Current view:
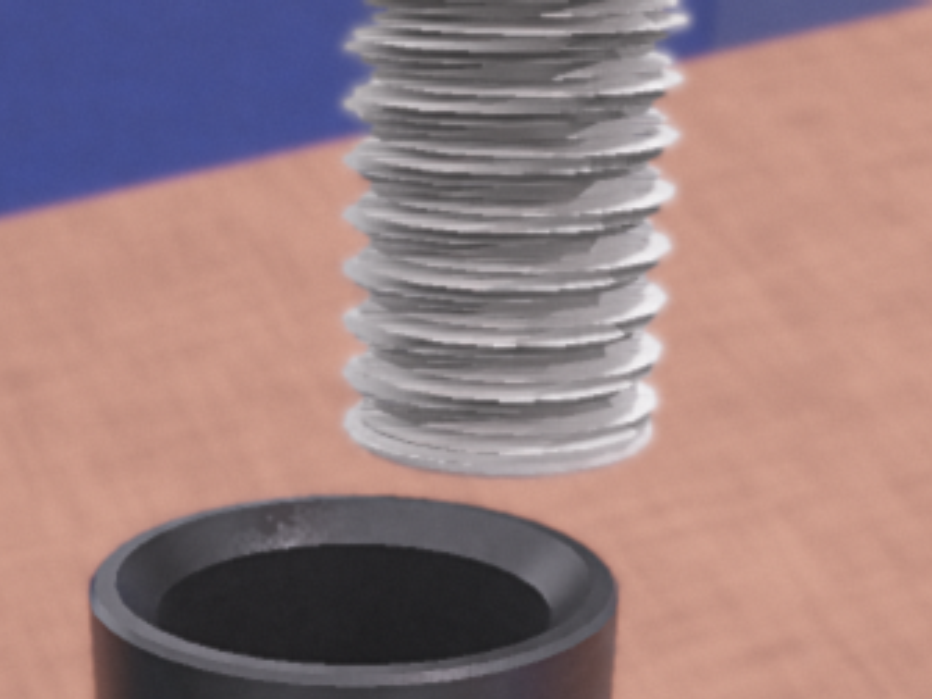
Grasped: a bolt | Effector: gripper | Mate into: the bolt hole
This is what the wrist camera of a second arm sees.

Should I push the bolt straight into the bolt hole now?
No. Move the bolt 8 mm to the left and 25 mm nearer to the camera. Then push it straight in.
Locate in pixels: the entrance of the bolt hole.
(353, 573)
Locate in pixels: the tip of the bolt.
(497, 436)
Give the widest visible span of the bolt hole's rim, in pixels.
399
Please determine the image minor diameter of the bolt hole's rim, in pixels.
139
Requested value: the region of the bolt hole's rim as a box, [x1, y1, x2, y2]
[154, 510, 552, 648]
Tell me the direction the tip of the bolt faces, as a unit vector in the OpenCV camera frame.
[0.00, 0.89, 0.46]
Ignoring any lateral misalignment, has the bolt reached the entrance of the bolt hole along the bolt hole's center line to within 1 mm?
yes
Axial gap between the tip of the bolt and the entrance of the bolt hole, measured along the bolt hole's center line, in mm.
0 mm
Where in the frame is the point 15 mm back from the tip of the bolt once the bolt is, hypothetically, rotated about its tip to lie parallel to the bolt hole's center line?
(507, 190)
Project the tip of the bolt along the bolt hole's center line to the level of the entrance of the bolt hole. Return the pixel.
(497, 438)
